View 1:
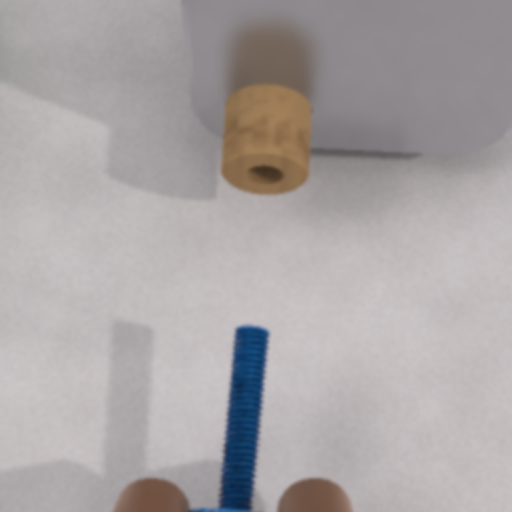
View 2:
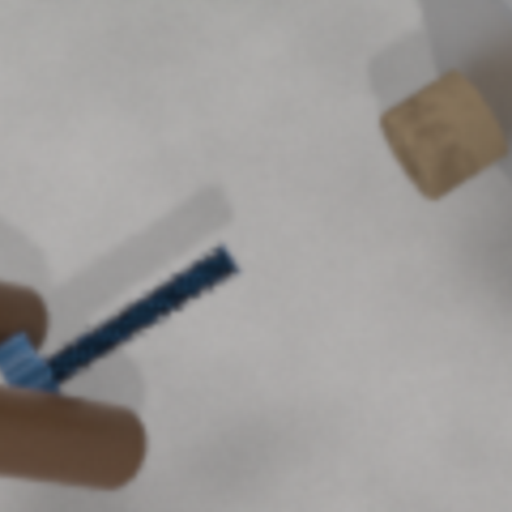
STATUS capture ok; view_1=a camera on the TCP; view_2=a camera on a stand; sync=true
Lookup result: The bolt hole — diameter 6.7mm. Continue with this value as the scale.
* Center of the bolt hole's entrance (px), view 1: [264, 175]
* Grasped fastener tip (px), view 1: [252, 330]
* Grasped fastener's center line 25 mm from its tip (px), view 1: [237, 480]
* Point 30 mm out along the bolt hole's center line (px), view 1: [255, 336]
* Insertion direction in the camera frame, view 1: [0.05, -0.96, 0.28]
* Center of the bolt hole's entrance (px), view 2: [406, 158]
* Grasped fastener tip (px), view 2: [231, 257]
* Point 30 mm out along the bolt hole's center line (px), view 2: [234, 268]
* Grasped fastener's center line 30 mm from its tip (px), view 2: [51, 372]
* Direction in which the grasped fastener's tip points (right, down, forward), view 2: [0.81, -0.51, 0.30]
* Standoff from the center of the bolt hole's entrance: 30 mm
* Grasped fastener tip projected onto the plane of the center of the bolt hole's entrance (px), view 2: [402, 148]
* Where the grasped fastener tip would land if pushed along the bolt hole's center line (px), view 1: [261, 168]
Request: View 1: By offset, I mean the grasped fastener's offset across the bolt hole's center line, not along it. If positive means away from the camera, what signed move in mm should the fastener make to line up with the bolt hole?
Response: +2 mm
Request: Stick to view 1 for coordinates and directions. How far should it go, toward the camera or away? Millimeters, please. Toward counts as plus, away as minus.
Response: -2 mm
